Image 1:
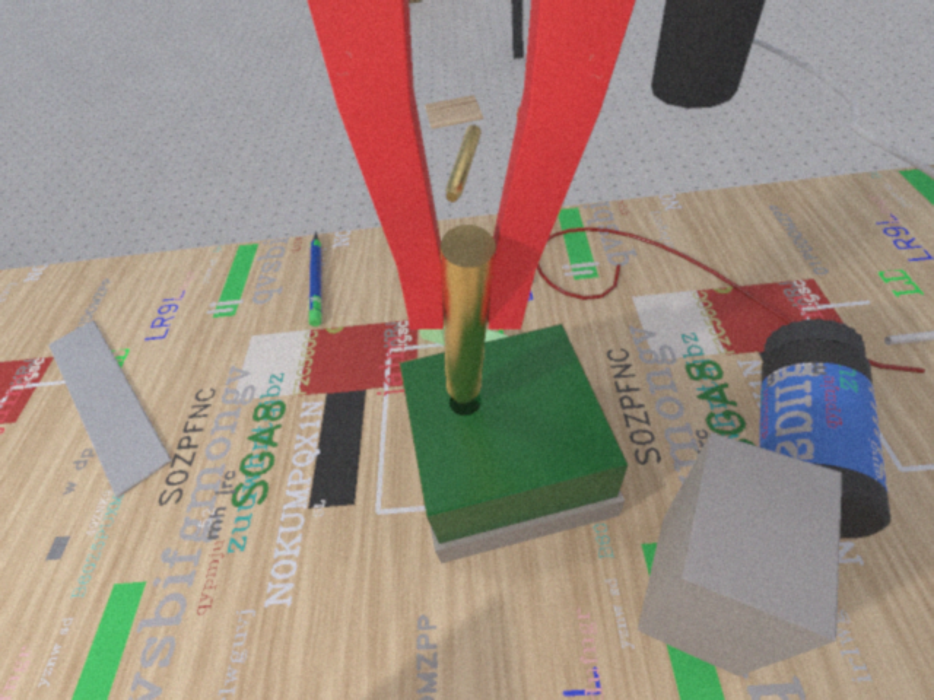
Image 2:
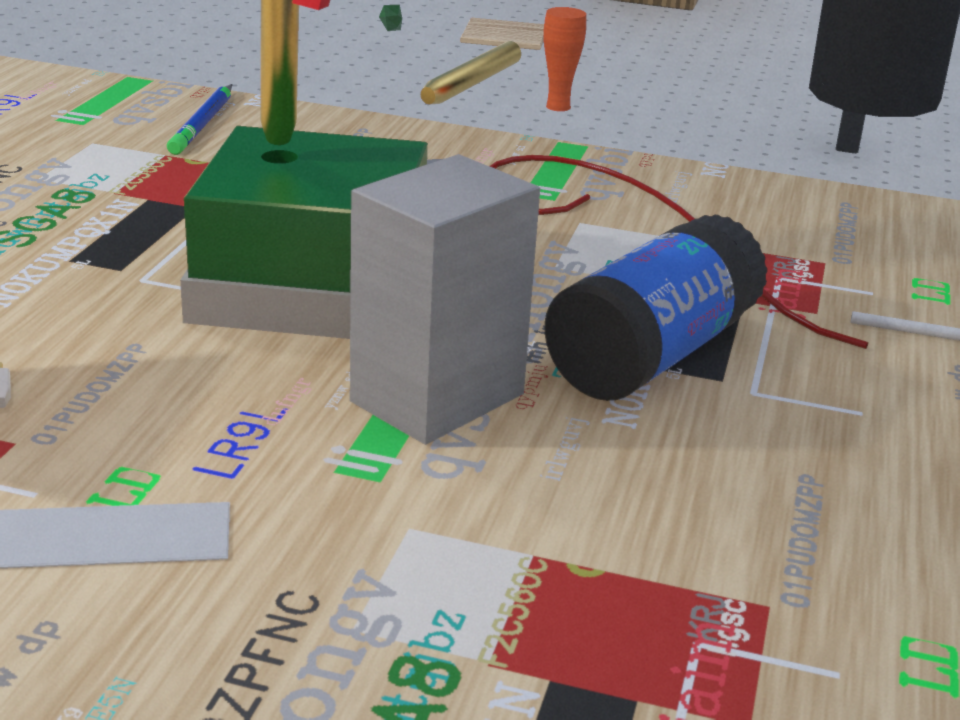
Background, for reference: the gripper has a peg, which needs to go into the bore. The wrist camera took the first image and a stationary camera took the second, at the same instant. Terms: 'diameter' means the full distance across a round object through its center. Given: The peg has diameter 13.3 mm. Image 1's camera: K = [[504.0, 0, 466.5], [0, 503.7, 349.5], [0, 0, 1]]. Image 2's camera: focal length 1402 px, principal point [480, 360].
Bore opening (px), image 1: [465, 401]
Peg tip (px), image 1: [463, 393]
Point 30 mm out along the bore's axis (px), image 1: [456, 358]
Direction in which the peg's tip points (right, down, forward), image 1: [-0.02, 0.46, 0.89]
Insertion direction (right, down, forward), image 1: [0.10, 0.62, 0.78]
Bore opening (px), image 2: [279, 156]
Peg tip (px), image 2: [278, 138]
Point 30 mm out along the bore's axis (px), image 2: [278, 80]
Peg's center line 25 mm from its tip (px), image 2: [279, 80]
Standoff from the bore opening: 7.6 mm
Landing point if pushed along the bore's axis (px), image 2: [278, 157]
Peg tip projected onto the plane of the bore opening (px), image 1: [465, 402]
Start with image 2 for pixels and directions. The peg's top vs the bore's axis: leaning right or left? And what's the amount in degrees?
2 degrees right
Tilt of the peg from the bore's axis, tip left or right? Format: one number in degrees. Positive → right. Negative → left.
-2
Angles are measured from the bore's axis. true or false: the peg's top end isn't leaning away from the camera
true
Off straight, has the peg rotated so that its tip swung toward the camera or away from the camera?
Away from the camera
